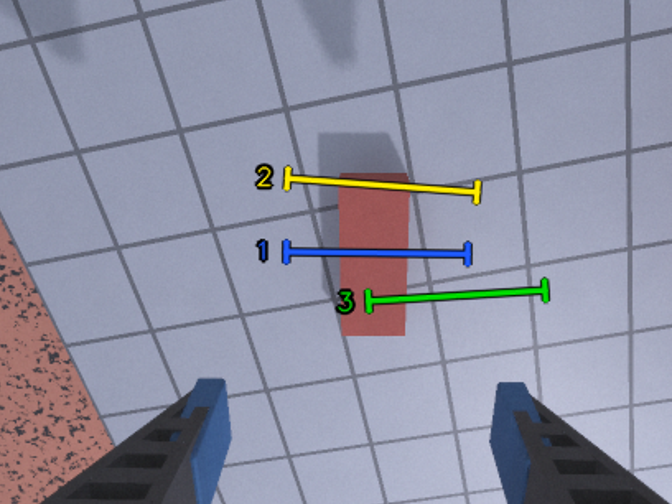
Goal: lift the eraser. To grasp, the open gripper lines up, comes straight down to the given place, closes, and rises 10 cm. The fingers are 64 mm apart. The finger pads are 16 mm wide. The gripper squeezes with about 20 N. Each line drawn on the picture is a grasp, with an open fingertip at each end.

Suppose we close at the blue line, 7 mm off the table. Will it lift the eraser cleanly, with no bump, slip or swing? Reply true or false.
true
